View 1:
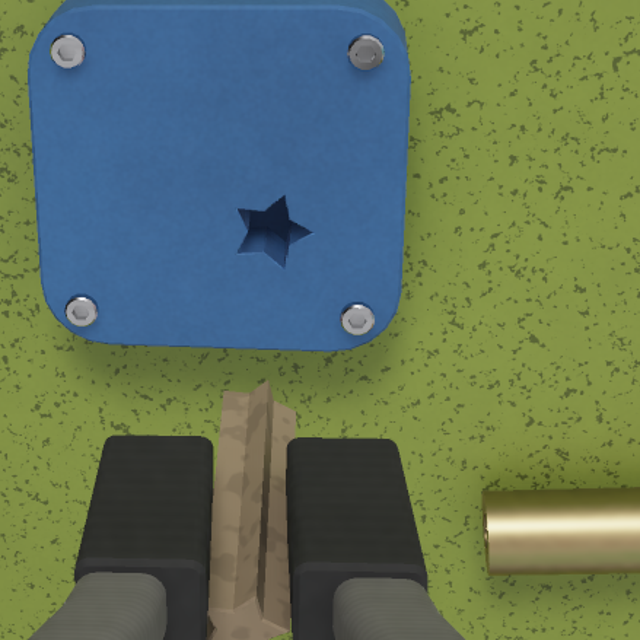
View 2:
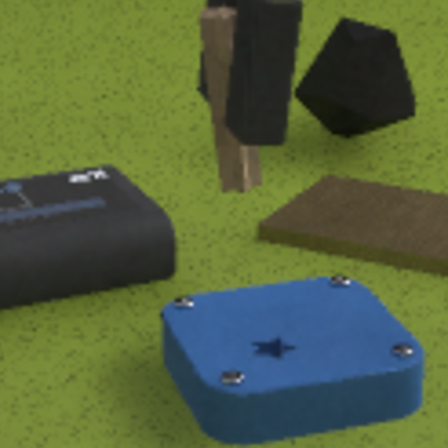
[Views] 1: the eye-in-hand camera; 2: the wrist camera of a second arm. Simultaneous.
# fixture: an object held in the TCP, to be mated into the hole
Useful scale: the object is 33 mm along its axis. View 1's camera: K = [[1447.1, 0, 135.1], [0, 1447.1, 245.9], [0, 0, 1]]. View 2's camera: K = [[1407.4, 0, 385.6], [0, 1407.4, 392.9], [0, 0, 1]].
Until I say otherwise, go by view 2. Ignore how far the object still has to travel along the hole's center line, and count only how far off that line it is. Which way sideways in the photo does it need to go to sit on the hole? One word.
right
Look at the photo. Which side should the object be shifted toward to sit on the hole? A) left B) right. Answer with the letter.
B
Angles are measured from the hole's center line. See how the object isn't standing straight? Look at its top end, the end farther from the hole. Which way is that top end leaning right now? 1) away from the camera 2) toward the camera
2
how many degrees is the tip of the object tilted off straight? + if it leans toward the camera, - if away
-2.7°
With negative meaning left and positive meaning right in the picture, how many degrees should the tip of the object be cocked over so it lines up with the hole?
-5.3°
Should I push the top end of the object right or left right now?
Right
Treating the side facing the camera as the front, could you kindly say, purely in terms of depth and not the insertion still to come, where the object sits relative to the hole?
In front of it
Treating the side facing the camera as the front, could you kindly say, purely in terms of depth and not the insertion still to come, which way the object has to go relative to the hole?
Toward the back
